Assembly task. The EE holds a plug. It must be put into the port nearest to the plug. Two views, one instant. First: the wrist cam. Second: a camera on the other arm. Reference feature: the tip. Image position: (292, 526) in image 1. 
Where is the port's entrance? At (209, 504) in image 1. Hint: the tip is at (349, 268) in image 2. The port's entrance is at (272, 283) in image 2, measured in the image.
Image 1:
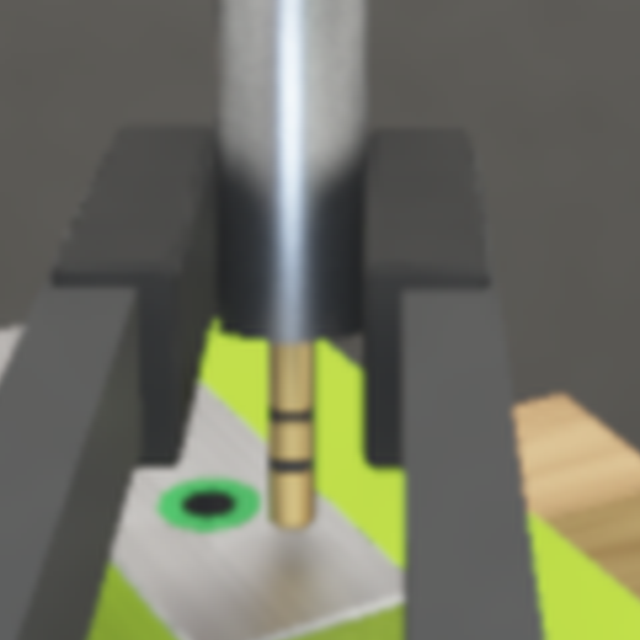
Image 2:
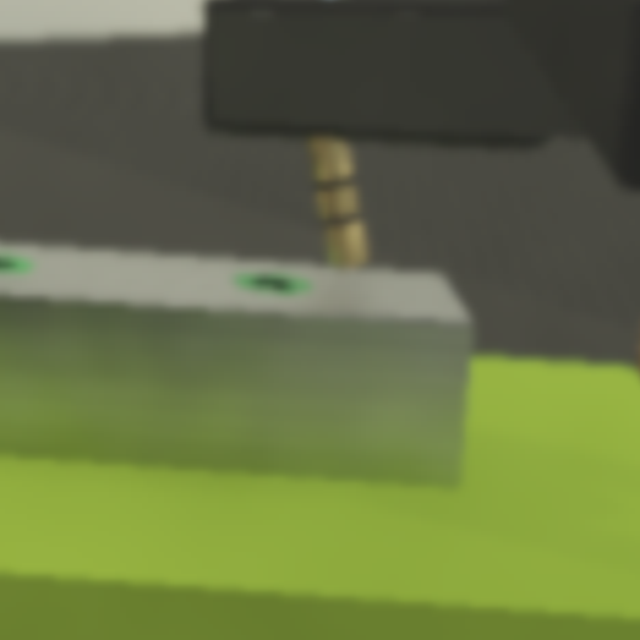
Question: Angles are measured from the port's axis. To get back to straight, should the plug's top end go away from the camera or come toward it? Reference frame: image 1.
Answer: Toward
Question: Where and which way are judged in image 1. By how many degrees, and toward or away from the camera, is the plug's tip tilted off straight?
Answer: 16 degrees, toward the camera.
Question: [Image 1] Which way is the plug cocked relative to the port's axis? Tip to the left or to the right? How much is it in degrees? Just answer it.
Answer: Left, 1°
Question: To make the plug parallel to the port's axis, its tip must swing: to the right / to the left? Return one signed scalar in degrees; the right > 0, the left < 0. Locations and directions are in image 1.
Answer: 1
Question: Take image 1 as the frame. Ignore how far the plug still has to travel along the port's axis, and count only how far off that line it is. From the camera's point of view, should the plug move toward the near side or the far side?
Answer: Toward the far side.
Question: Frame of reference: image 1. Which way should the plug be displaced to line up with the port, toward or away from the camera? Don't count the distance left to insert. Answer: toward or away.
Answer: away
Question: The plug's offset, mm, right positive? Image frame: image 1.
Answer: 6 mm
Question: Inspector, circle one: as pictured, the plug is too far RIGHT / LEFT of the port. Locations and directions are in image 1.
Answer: Right
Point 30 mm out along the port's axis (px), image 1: (198, 115)
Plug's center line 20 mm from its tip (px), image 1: (291, 243)
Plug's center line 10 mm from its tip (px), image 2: (330, 163)
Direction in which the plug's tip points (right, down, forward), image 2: [0.18, 0.98, -0.05]
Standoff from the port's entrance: 1 mm
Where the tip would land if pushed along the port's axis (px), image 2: (348, 281)
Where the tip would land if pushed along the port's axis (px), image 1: (292, 541)
